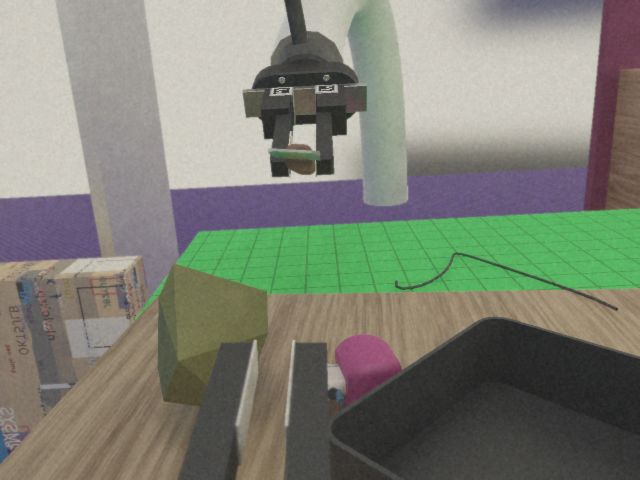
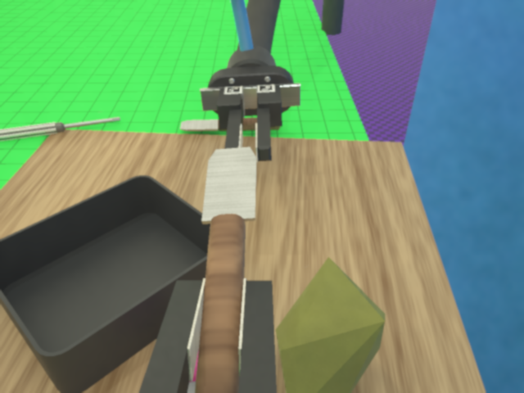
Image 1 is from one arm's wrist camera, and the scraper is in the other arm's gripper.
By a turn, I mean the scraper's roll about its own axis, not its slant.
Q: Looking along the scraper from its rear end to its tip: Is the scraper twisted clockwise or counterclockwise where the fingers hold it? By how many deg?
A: 6 degrees counterclockwise
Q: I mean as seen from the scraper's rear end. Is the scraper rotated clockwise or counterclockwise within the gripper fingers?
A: counterclockwise
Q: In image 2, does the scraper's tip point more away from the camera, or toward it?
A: away
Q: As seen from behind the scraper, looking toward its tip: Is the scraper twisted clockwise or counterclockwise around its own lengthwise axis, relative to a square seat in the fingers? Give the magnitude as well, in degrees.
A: 6 degrees counterclockwise
